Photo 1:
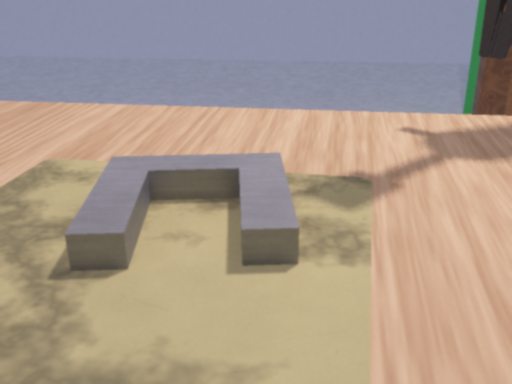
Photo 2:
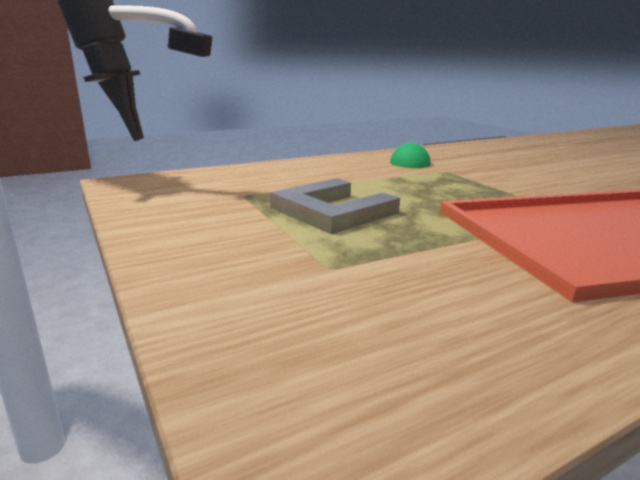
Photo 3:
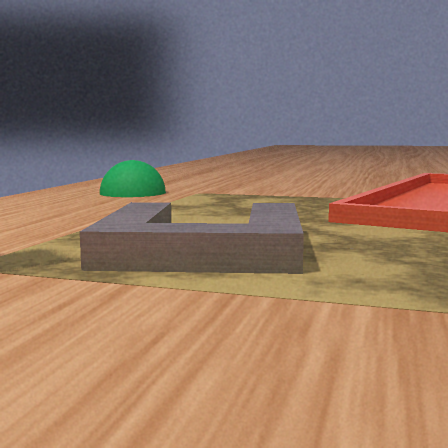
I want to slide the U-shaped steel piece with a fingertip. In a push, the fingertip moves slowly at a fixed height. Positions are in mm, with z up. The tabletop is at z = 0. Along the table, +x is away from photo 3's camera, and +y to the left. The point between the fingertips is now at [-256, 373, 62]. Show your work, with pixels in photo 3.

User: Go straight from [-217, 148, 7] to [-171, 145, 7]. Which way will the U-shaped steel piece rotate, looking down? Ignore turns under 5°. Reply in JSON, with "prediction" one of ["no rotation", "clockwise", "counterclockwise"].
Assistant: Center of mass: [201, 234]
Path: [185, 272] to [198, 250]
Looking along the push, its line passes 1 mm right of the center of mass.
That leaves almost no lever to turn it.
Answer: {"prediction": "no rotation"}
